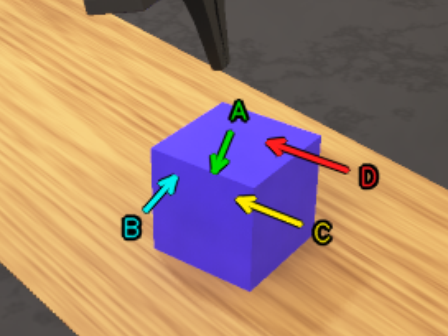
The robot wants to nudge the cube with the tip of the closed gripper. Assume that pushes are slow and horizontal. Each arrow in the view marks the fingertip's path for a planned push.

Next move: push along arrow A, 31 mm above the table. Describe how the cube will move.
It slides, and turns counterclockwise by about 15° (seen from above).
